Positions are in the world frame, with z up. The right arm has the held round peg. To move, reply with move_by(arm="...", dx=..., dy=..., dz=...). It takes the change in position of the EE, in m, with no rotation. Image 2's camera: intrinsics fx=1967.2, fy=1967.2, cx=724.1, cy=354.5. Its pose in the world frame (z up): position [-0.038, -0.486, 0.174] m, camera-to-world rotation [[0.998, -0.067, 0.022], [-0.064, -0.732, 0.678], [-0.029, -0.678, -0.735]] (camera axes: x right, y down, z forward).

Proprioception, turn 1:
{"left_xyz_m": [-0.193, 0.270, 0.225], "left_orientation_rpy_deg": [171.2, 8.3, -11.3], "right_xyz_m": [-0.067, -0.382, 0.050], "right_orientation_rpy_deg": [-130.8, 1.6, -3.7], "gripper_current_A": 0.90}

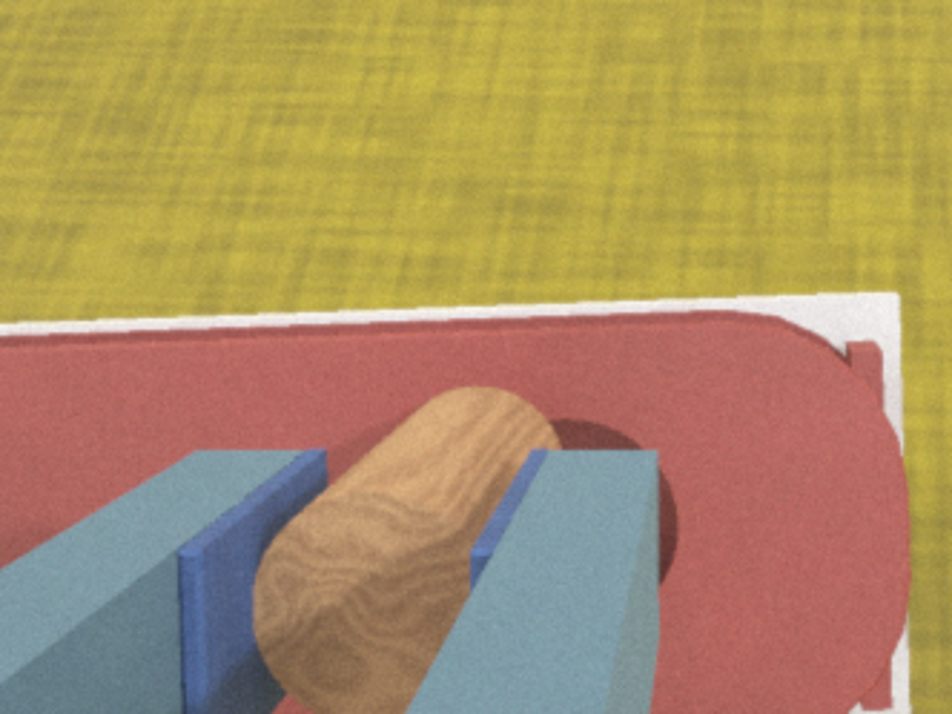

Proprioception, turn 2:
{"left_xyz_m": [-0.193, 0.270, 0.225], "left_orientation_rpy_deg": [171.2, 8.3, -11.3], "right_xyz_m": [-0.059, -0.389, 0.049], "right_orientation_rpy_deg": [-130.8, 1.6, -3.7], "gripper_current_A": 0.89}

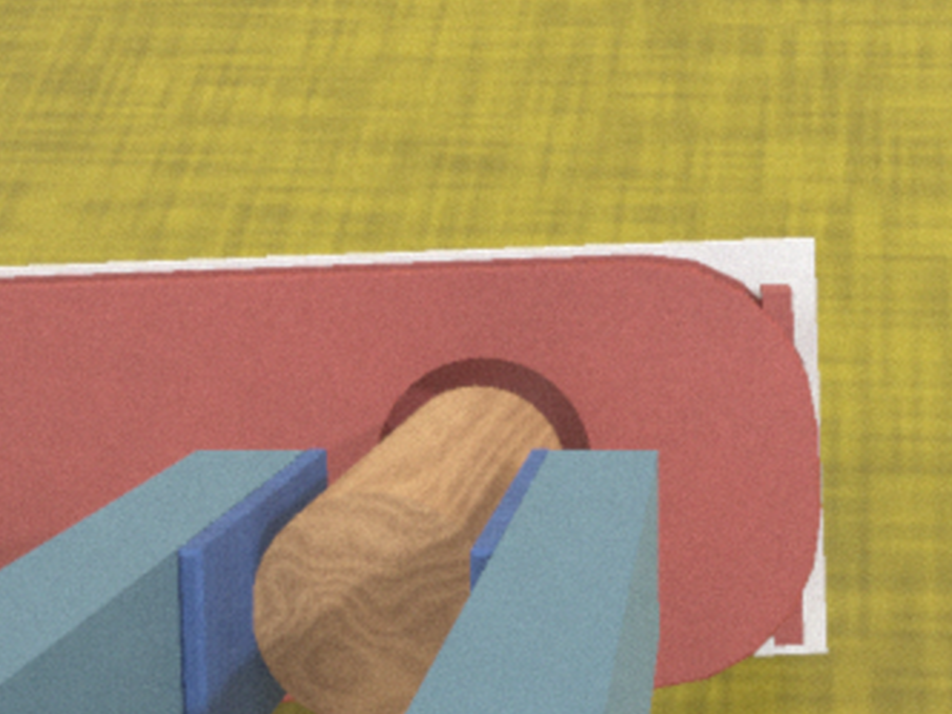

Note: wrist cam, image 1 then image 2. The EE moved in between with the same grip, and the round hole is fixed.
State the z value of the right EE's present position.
0.049
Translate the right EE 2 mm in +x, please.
move_by(arm="right", dx=0.002, dy=0.000, dz=0.000)
